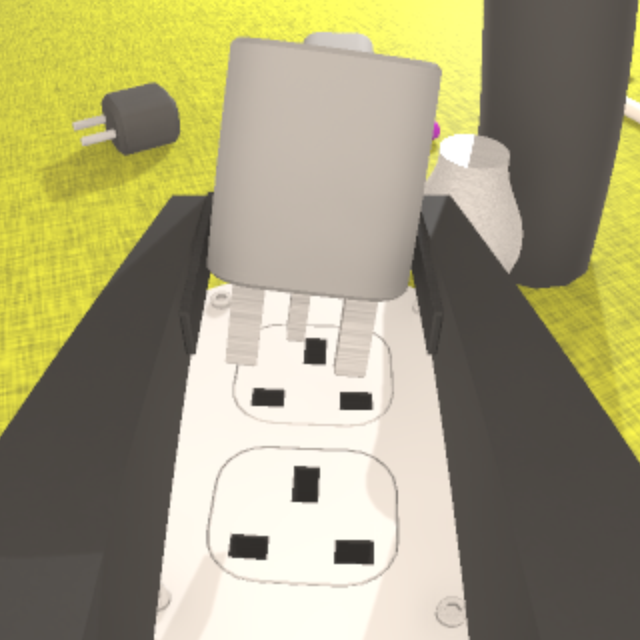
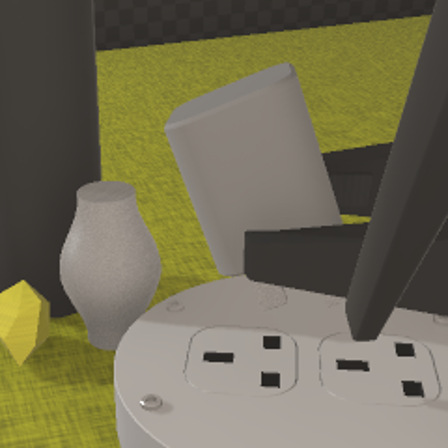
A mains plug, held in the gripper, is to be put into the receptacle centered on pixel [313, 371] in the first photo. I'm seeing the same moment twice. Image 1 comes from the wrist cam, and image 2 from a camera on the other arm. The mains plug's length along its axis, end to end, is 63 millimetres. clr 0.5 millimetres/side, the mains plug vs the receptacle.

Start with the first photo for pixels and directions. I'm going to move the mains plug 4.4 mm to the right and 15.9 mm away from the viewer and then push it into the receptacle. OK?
Not yet. Tilt the mains plug's top 8° to the left and 21° toward the viewer, pivoting on its tip. Turn it 3° clockwise, as seen from its top. Then make that move, and push it straight in.
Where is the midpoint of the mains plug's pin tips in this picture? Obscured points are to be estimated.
[295, 348]
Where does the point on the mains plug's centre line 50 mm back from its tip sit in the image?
[326, 117]
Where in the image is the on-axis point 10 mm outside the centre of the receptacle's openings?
[314, 345]
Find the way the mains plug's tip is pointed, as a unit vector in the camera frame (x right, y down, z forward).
[-0.13, 0.97, 0.19]
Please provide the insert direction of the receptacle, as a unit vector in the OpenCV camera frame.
[0.00, 0.84, 0.54]
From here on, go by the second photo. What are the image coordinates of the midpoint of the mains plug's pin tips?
[299, 298]
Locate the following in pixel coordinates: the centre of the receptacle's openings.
[241, 358]
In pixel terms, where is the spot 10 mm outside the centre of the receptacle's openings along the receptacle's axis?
[243, 332]
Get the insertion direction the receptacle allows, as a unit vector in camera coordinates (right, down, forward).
[0.05, 0.82, 0.56]
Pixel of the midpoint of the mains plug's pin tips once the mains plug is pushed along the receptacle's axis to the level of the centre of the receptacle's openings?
[292, 367]
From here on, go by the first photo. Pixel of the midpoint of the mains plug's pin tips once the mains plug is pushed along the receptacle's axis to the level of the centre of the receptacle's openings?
[296, 419]
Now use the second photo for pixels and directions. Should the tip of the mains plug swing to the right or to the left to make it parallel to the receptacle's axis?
left
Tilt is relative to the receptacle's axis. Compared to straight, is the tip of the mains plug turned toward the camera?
Yes
